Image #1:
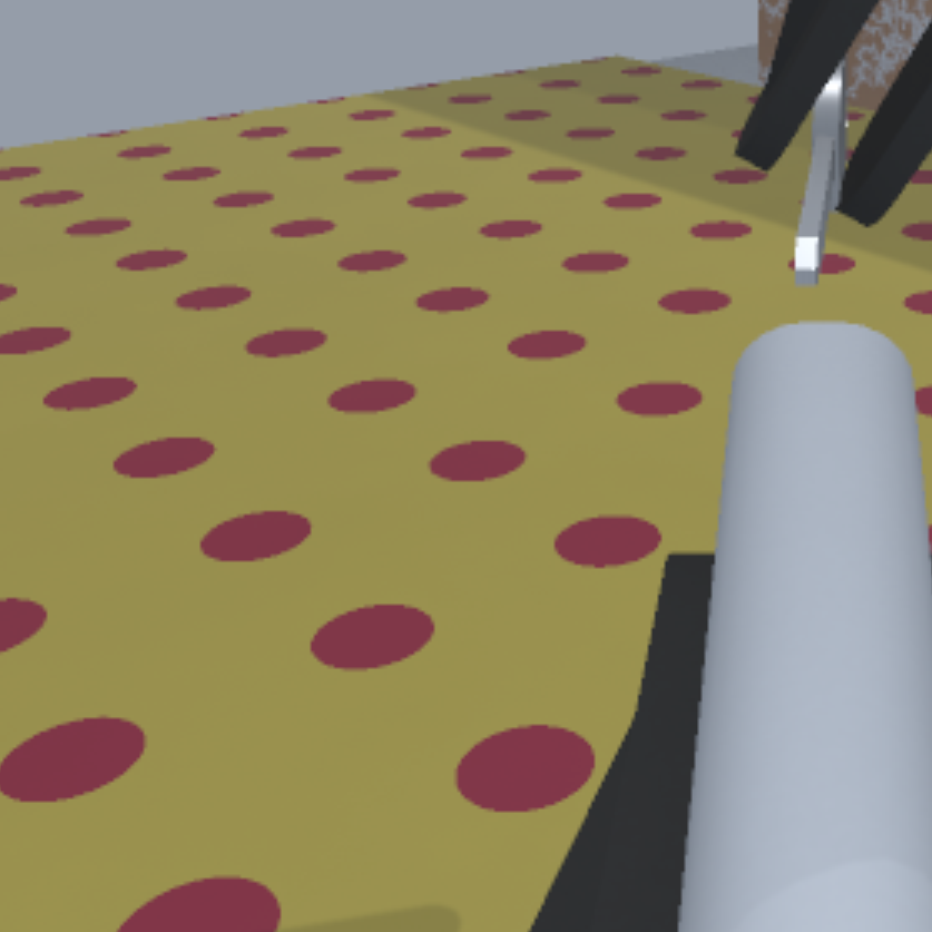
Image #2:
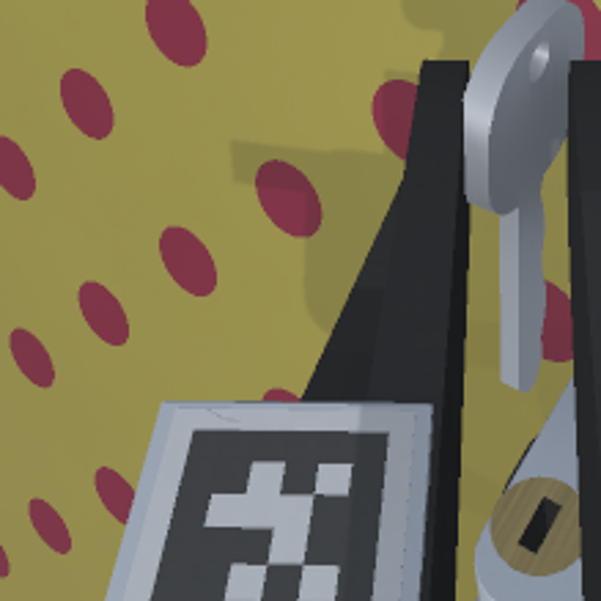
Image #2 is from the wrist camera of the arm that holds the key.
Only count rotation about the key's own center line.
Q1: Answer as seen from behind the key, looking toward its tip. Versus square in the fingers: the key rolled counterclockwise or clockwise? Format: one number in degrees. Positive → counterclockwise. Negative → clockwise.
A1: -29
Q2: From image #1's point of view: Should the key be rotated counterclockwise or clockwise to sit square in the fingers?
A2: clockwise
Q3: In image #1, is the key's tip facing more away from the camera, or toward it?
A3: toward
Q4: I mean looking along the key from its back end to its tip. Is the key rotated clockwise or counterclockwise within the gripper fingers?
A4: clockwise
